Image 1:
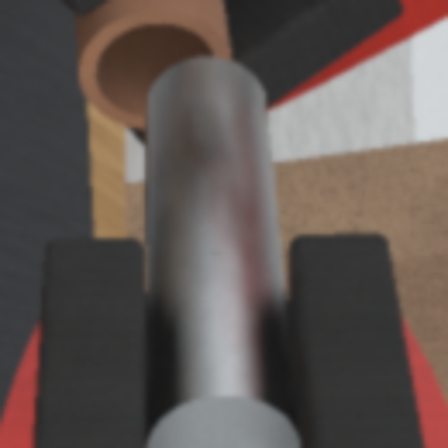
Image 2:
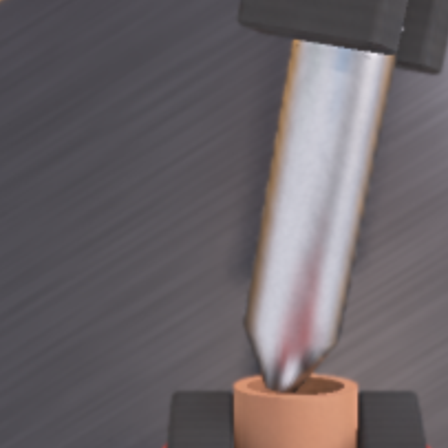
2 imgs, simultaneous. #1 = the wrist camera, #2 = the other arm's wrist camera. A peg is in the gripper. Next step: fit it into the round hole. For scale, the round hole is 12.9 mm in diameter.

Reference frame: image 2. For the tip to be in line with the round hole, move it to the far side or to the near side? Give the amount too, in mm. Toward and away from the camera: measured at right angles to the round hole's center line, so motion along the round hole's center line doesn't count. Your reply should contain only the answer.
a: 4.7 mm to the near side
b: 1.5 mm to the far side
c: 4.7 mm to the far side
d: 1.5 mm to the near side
c
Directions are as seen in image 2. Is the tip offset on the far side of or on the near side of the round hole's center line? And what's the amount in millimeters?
near side, 4.7 mm
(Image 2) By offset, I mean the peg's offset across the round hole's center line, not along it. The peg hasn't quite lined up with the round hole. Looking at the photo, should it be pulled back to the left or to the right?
It should be pulled back to the right.
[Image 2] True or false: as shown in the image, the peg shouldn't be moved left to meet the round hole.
True
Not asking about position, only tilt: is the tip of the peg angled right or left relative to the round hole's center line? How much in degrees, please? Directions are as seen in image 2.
left, 10 deg
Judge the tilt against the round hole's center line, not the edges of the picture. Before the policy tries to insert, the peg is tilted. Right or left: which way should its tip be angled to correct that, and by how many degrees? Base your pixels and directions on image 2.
Right, 10 degrees
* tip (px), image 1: (204, 73)
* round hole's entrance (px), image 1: (156, 71)
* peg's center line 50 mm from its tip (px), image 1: (219, 369)
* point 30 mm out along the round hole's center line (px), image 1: (179, 273)
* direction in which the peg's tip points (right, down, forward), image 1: [0.00, -0.61, 0.79]
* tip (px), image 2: (280, 389)
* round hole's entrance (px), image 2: (295, 385)
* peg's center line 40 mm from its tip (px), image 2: (341, 68)
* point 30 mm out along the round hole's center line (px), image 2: (297, 151)
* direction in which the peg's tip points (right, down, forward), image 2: [-0.18, 0.96, 0.23]
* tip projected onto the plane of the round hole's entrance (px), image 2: (280, 392)
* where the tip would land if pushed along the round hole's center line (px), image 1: (203, 70)
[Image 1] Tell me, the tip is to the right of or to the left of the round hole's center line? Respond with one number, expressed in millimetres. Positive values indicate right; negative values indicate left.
5.1
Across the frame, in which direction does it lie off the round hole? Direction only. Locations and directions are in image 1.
right
